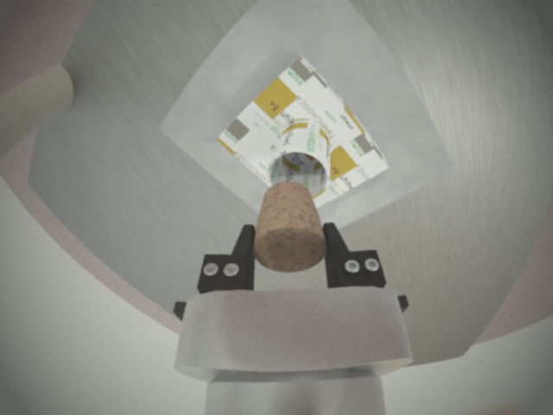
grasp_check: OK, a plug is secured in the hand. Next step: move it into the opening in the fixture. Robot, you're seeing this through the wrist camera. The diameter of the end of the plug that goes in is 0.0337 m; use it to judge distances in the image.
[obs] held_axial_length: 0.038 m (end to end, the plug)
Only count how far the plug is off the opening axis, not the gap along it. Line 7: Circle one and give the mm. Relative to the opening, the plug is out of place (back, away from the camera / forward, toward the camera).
Back, away from the camera, 11.9 mm

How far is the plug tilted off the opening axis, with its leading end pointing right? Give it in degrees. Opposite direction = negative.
-10

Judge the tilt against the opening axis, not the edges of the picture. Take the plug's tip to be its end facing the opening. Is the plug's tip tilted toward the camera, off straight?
No.

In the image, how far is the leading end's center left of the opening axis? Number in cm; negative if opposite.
0.30
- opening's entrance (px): (298, 177)
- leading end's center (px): (287, 201)
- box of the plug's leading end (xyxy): [263, 181, 311, 218]
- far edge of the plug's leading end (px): (284, 218)
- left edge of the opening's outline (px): (270, 171)
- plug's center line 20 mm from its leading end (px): (288, 225)
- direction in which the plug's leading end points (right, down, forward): [0.00, -0.66, 0.75]
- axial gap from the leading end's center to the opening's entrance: 0.97 cm
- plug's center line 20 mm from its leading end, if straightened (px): (281, 225)
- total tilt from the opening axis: 11°
